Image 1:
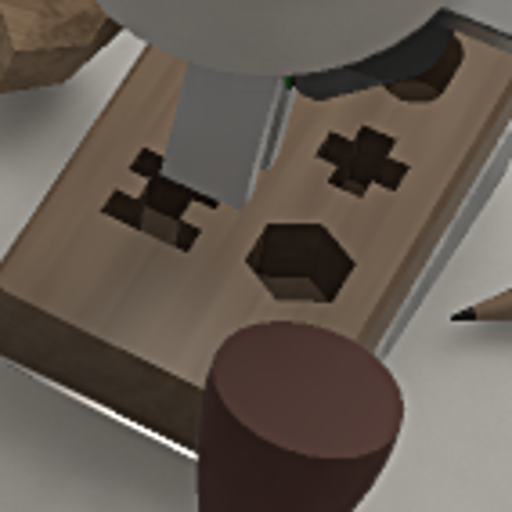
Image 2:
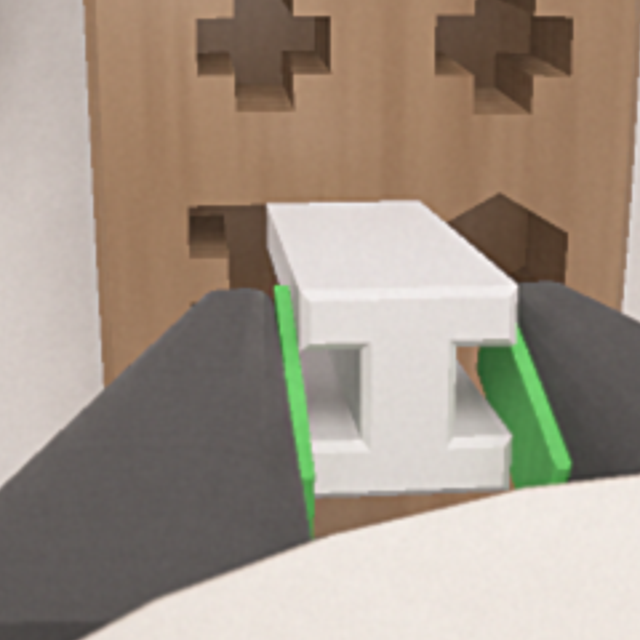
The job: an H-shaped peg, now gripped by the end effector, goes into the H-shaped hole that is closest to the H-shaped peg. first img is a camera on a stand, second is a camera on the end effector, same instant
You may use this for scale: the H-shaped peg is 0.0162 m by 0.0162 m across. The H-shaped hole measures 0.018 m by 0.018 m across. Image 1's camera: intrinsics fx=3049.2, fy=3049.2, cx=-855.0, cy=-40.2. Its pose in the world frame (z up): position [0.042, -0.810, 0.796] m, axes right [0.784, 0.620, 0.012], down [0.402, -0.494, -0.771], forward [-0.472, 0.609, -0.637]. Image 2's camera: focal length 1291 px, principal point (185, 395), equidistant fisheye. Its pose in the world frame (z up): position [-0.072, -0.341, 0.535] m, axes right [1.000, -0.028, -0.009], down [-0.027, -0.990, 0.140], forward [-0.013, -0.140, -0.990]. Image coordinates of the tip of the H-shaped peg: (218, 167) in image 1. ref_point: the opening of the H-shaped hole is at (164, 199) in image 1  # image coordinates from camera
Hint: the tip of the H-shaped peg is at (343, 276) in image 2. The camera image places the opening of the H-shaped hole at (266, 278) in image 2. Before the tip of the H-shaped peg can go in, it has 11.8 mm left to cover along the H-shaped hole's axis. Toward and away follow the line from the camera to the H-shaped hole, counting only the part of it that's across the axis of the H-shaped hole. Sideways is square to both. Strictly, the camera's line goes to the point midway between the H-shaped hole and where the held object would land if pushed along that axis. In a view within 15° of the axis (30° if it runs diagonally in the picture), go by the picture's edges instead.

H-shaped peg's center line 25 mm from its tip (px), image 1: (241, 81)
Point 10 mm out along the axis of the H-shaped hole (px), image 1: (170, 170)
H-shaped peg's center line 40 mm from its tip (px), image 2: (400, 379)
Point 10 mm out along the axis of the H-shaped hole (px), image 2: (272, 307)
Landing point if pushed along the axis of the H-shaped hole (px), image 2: (331, 244)
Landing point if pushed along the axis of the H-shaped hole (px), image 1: (211, 202)
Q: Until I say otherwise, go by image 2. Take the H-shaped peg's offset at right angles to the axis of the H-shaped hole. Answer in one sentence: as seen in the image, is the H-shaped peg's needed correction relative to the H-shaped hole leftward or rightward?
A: Its needed correction is leftward.
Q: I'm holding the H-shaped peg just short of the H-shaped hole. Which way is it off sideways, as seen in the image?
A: Right.
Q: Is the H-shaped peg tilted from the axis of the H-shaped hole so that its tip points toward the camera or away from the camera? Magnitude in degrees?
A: Away, 6.3 degrees
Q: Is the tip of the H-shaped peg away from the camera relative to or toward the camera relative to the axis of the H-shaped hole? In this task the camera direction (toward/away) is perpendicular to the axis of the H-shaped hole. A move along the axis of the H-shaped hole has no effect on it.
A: Toward
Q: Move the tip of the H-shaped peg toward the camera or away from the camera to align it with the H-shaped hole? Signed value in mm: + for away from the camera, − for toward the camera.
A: 2
